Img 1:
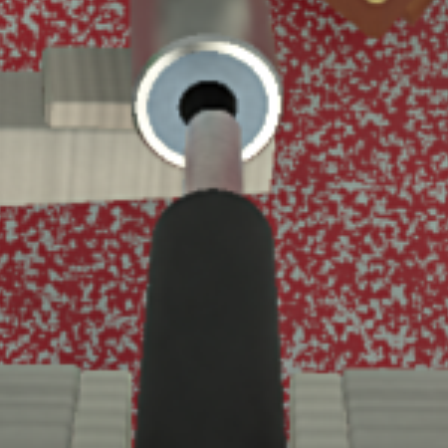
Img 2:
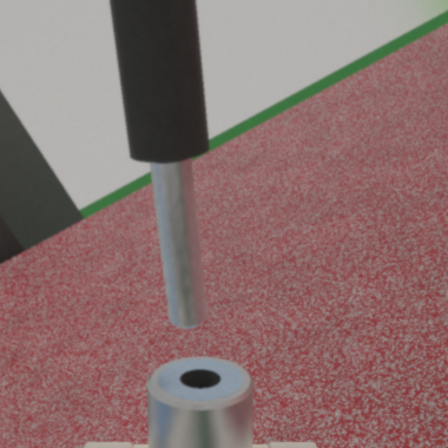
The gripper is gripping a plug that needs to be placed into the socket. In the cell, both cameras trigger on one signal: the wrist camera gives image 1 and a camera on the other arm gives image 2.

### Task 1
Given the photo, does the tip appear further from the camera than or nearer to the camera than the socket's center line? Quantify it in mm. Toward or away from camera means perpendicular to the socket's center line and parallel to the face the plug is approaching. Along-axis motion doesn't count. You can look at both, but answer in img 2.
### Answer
0.1 mm further
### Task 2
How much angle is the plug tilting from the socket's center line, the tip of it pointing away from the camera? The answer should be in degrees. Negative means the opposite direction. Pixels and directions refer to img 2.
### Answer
3
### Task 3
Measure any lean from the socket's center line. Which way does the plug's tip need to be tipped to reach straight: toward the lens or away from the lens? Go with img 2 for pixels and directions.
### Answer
Toward the lens, by 3°.
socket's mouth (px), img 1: x=207, y=106
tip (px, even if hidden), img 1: x=213, y=133
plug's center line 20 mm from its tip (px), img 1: x=212, y=260
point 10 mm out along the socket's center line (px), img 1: x=214, y=173
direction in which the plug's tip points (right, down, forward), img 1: [0.01, -0.24, 0.97]
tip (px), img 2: x=188, y=322
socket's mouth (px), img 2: x=200, y=379
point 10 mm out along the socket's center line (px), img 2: x=200, y=290
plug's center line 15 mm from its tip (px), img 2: x=173, y=182
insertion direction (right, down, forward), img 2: [0.00, 0.95, 0.31]
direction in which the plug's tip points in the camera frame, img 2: [0.09, 0.93, 0.37]
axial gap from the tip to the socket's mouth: 6.4 mm
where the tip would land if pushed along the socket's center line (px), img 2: x=189, y=378
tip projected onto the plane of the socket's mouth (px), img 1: x=209, y=92
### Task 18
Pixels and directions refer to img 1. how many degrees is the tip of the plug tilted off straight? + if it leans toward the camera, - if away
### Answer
-6°
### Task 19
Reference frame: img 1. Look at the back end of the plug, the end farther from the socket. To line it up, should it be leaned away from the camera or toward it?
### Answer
Away
